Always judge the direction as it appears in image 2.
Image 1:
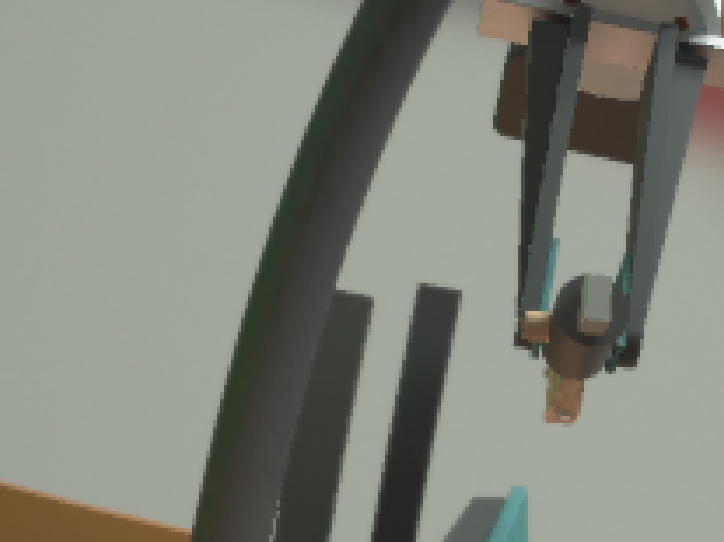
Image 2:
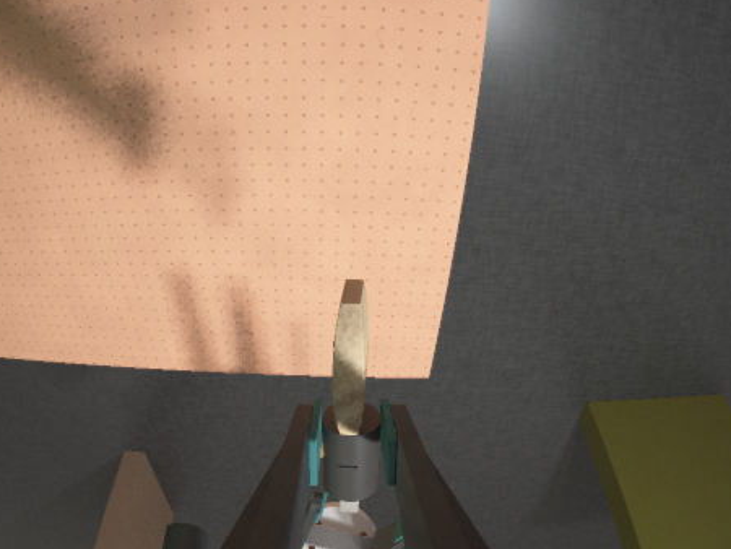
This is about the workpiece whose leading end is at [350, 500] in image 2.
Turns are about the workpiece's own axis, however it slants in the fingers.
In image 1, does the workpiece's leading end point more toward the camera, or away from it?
toward
